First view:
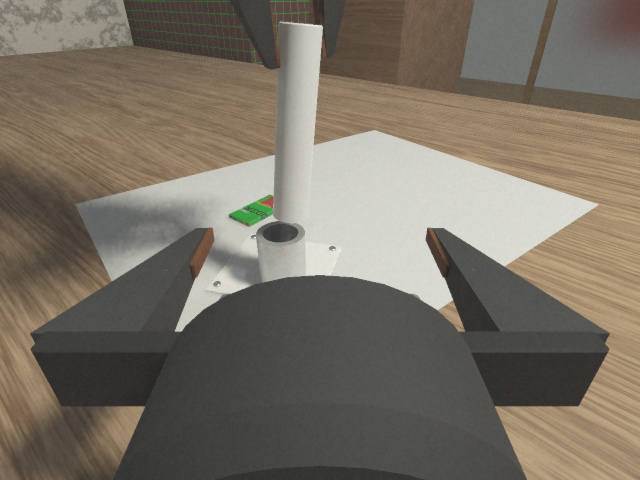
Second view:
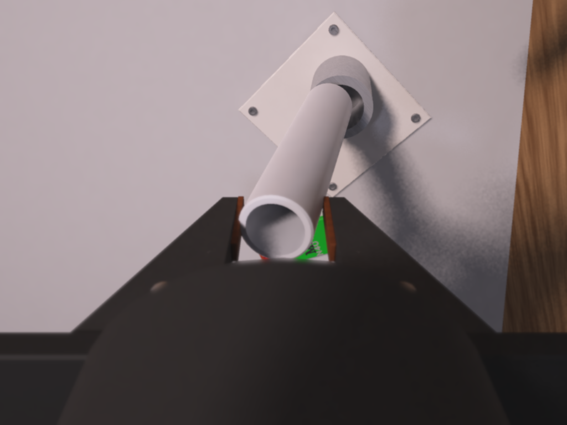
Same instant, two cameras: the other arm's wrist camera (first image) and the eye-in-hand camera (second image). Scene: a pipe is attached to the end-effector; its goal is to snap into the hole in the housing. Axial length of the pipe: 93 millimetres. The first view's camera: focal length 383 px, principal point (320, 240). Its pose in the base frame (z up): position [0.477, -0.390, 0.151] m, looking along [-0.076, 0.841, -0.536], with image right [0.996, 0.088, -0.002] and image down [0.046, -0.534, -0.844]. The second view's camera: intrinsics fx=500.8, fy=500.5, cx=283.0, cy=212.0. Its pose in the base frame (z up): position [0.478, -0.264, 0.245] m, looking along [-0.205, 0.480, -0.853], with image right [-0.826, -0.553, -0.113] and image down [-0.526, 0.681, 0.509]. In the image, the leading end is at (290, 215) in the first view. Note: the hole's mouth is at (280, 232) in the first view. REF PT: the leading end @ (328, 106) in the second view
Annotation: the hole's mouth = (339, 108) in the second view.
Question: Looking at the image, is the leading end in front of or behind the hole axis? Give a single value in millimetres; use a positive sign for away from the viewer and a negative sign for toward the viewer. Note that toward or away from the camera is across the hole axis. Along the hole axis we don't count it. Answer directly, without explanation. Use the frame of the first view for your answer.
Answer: -2.5
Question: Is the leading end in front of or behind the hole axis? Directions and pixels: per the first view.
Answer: in front
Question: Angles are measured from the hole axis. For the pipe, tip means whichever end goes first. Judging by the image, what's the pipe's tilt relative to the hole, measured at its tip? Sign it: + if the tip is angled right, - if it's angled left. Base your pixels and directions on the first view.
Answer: -5°
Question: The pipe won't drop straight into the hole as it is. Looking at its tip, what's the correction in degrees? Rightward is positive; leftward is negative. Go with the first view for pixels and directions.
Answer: +5°
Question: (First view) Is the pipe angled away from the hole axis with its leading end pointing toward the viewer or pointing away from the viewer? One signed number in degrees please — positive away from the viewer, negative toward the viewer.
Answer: -3
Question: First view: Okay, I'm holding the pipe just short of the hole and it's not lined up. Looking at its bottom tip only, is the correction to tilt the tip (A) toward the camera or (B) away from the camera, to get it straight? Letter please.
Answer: B
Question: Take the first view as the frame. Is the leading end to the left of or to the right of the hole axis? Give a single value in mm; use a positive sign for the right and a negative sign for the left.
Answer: 6.1
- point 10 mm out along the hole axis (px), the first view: (279, 217)
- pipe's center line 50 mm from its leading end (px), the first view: (295, 123)
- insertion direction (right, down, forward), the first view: [0.00, 0.84, 0.54]
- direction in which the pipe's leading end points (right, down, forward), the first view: [-0.09, 0.87, 0.48]
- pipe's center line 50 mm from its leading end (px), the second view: (306, 158)
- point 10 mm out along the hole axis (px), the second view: (339, 116)
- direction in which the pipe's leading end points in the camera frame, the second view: [0.22, -0.51, 0.83]
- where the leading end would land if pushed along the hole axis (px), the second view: (329, 97)
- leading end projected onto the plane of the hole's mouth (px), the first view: (291, 234)
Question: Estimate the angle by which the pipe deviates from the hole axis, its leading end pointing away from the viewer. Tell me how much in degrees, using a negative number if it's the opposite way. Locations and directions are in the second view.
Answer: -1
